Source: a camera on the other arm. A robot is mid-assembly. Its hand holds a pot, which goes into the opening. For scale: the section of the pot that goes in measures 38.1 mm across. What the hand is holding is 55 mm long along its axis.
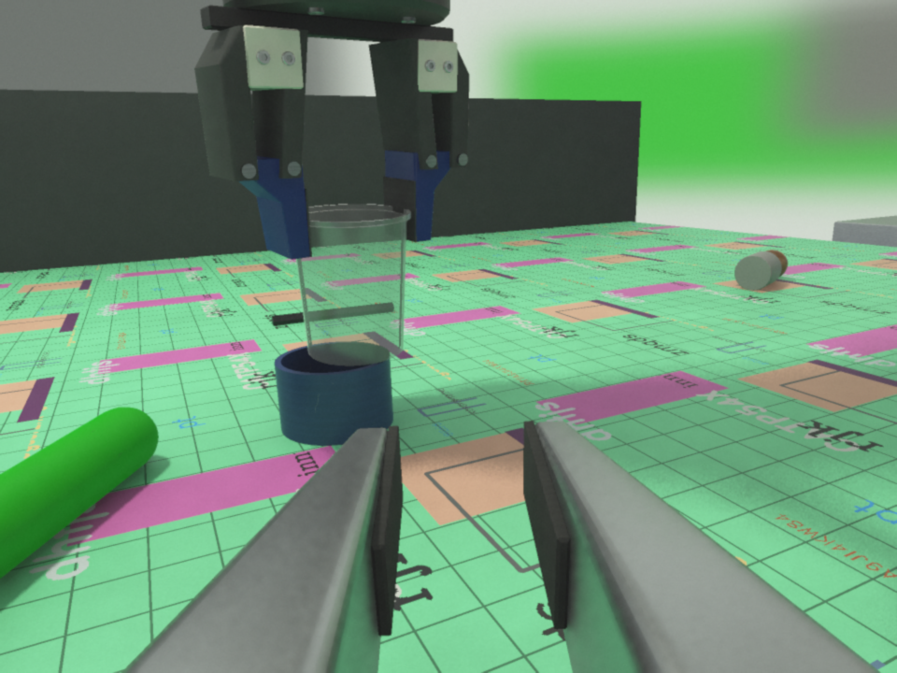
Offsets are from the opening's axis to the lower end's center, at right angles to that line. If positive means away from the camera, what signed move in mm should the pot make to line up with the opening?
-4 mm
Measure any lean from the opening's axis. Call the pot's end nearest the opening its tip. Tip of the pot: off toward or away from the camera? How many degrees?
Away, 4.5°
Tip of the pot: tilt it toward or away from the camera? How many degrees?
Toward, 4.5°
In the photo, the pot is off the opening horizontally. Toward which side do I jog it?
The left side
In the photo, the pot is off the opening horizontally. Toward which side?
The right side
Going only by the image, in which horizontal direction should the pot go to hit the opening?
Leftward
